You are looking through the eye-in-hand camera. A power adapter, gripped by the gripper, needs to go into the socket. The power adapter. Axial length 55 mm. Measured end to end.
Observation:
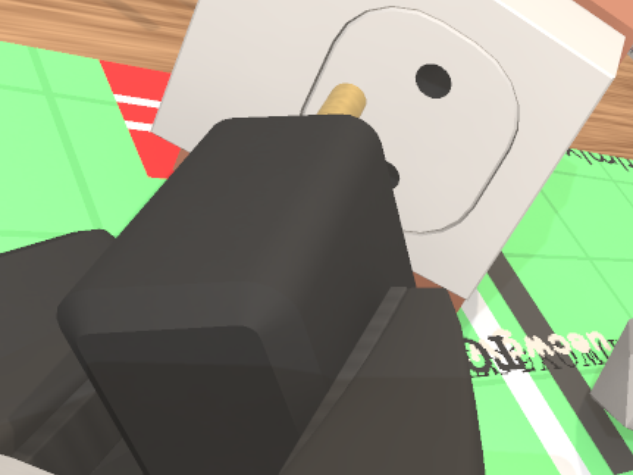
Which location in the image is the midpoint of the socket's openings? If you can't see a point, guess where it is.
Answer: (407, 129)

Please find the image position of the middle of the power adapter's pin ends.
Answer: (366, 162)

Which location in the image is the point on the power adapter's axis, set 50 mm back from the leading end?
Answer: (243, 419)

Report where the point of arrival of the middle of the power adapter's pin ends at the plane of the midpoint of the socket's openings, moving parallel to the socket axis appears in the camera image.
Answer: (404, 116)

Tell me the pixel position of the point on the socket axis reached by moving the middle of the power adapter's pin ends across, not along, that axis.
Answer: (369, 178)

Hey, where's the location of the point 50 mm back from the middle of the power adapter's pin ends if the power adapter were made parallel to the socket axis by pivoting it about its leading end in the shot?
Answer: (176, 395)

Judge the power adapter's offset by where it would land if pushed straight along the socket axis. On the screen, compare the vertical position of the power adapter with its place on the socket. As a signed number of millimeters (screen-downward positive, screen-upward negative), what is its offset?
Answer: -2 mm

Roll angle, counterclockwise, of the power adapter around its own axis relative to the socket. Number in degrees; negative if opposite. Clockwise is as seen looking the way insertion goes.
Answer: +35

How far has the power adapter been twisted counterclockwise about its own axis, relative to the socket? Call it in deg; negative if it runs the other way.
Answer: +35

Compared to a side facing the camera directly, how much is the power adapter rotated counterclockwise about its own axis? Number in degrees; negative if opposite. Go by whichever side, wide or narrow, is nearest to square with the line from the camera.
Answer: +33

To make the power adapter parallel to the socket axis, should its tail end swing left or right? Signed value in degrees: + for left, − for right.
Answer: +5

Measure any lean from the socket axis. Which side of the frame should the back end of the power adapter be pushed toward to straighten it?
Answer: Left

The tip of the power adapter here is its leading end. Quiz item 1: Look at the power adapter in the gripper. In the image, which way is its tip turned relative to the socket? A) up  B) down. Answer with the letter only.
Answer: A

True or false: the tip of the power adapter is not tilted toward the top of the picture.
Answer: False

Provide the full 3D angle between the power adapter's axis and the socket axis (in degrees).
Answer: 6°
